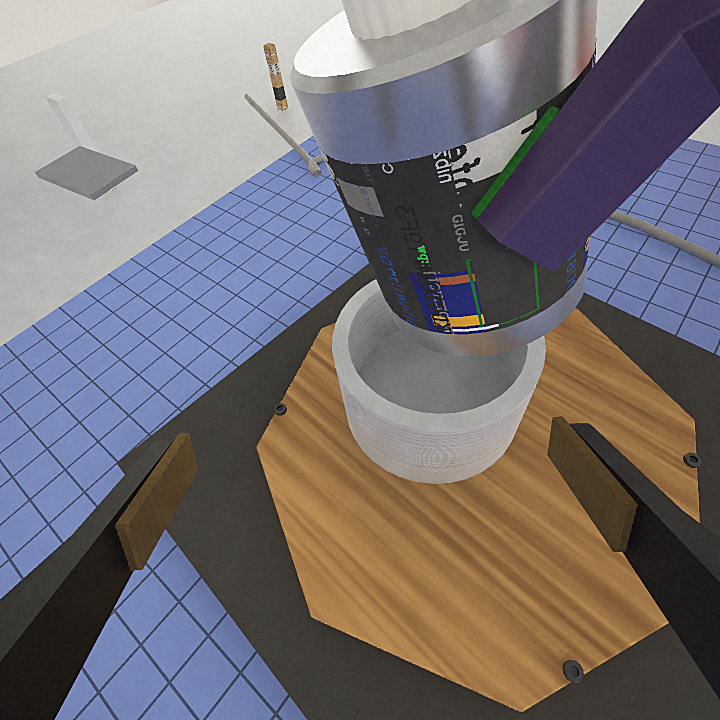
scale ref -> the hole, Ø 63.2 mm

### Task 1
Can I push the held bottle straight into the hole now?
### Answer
No. Swing the held bottle's top 15.7° right, pivoting on its bottom. Shift the held bottle 13.2 mm left and 9.2 mm towards the camera. Then push it straight in.
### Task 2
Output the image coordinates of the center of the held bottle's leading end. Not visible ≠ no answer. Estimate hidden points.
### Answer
(481, 285)
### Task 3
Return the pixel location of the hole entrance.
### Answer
(435, 336)
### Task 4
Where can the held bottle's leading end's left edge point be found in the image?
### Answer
(399, 293)
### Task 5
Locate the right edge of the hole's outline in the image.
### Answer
(527, 347)
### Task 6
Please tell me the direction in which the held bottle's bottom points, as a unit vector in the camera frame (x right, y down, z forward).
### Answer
[0.35, 0.60, 0.72]
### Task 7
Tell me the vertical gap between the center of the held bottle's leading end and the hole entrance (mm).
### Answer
17.9 mm
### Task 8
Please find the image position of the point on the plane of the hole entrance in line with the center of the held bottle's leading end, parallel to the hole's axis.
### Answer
(475, 321)
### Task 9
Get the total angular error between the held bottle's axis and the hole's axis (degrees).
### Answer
15.7°
